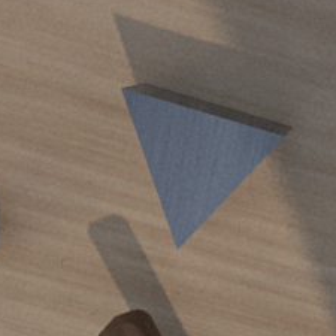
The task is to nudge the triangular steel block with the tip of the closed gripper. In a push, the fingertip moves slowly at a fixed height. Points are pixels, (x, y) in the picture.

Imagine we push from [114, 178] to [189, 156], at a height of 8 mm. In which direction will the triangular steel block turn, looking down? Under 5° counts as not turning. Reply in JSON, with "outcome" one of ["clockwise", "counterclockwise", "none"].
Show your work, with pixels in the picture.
In the picture, it goes mostly right.
The center of mass is at [203, 155]. Projected to the push's height, it's at [206, 152].
The push's line passes through the center of mass.
Pushing right, through the center of mass, slides it with almost no turn.
Answer: {"outcome": "none"}
